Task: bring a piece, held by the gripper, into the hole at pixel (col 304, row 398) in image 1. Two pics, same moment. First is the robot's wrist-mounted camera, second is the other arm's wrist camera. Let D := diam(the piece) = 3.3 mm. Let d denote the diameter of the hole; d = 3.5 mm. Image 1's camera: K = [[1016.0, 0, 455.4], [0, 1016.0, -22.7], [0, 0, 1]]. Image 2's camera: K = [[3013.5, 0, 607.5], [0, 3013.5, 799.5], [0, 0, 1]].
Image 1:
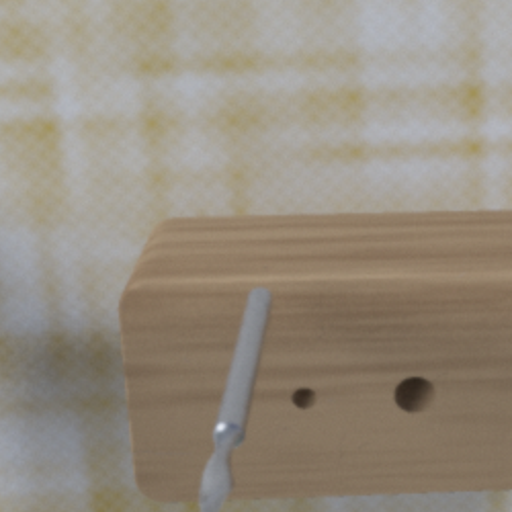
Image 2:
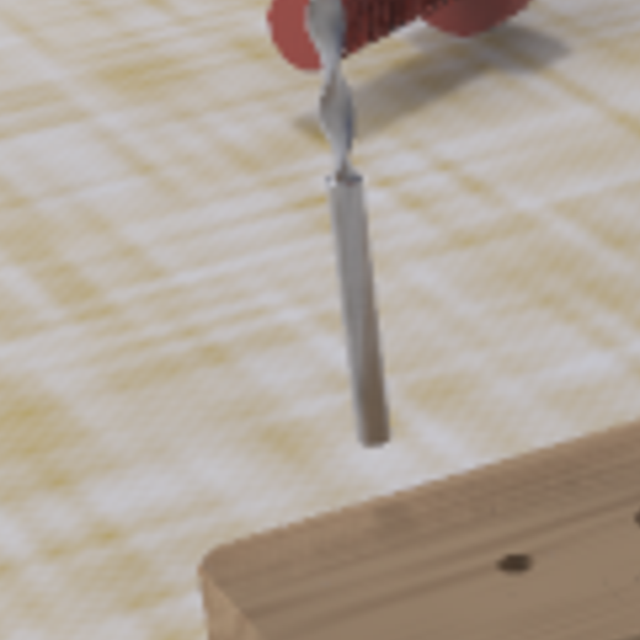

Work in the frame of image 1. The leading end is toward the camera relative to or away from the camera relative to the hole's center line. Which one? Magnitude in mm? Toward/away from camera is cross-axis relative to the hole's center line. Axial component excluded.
toward, 18.1 mm

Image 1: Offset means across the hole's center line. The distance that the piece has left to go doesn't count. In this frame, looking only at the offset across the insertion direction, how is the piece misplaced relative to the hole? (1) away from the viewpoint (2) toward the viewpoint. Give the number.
2

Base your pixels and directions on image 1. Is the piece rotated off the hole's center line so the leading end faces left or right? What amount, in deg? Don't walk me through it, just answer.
0 deg

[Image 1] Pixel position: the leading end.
(260, 297)

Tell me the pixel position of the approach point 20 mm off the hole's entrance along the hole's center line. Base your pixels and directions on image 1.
(289, 509)

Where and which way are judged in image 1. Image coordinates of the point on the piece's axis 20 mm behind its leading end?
(236, 401)

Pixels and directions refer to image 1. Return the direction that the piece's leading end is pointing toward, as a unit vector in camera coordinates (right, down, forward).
[-0.05, -0.26, 0.96]

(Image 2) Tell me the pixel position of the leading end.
(374, 441)

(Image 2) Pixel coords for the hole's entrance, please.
(516, 563)

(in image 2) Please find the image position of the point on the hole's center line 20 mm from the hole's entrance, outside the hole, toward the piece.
(498, 358)

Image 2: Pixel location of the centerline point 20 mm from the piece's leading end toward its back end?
(351, 238)

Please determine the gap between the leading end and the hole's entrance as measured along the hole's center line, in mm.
5.2 mm

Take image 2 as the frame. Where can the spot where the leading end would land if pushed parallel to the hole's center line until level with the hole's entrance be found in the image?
(380, 491)

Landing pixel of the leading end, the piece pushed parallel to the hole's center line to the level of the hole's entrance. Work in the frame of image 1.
(265, 275)
